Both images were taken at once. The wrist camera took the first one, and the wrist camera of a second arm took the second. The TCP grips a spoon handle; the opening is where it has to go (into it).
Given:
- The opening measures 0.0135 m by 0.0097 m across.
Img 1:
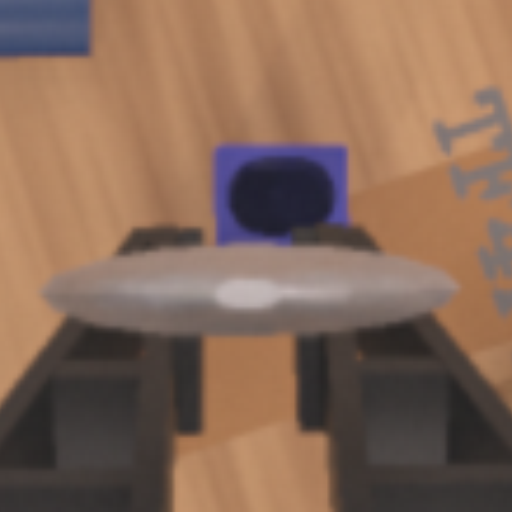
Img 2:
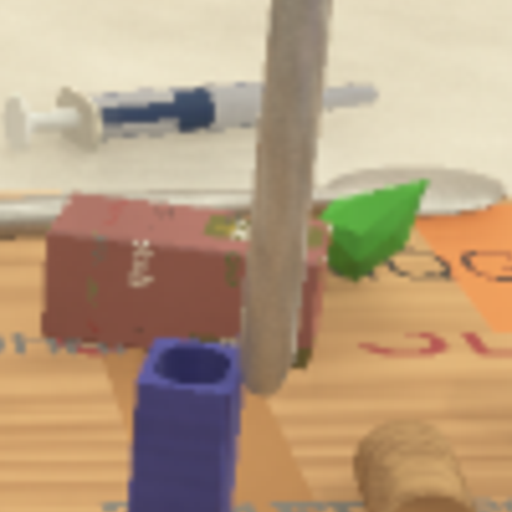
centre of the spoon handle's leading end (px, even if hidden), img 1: (248, 278)
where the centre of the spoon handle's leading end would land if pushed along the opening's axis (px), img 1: (248, 278)
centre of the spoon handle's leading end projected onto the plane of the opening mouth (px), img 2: (263, 386)
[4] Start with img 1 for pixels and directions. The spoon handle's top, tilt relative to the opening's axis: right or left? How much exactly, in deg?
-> 0.0°
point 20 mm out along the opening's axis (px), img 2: (205, 222)
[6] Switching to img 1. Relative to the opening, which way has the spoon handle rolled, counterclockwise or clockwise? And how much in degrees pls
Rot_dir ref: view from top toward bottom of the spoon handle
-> 0.0°
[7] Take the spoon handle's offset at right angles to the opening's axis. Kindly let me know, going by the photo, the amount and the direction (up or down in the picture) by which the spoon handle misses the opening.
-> Down, 10 mm
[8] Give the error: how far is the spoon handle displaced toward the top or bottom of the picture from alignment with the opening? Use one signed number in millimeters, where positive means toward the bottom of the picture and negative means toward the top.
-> +10 mm
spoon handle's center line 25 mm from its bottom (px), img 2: (281, 204)
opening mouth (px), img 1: (281, 196)
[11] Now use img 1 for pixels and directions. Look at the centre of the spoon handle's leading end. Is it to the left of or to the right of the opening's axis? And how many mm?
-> left, 4 mm
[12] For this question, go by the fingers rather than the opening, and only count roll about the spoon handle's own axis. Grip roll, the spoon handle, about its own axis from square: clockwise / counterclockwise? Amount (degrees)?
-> 0.0°
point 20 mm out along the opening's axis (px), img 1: (284, 190)
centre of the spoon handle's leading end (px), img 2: (263, 385)
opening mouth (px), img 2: (193, 364)
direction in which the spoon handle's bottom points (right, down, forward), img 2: [-0.06, 0.89, 0.45]
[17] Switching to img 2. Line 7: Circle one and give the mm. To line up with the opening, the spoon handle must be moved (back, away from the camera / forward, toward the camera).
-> Back, away from the camera, 5 mm
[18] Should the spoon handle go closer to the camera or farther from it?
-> Farther
